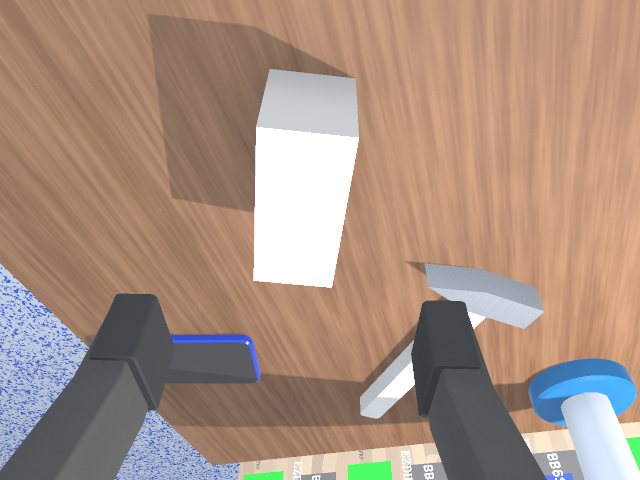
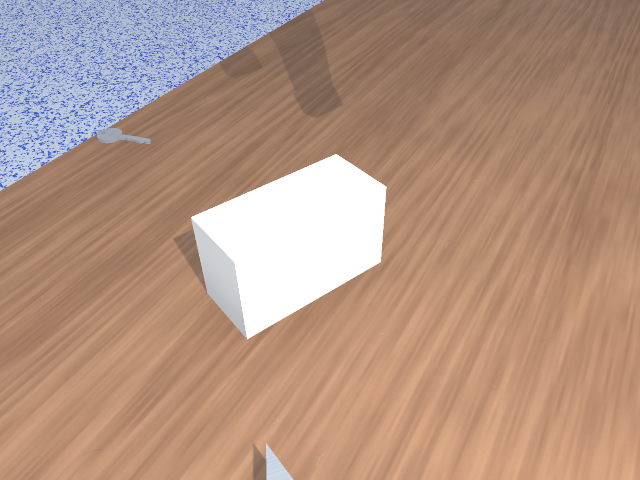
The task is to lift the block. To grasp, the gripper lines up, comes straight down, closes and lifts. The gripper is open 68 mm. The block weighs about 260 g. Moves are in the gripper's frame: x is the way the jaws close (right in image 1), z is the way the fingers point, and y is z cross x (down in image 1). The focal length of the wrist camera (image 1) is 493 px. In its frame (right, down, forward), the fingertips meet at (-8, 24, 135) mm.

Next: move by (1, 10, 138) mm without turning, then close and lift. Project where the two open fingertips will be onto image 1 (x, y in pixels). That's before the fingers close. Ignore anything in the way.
(245, 109) and (383, 111)

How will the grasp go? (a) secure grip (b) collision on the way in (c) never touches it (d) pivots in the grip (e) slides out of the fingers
a

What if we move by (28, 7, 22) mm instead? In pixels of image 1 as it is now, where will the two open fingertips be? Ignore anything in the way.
(277, 283) and (493, 287)

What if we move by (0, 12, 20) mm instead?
(190, 296) and (403, 300)

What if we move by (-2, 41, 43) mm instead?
(211, 298) and (383, 302)

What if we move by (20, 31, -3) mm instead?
(249, 393) and (468, 399)
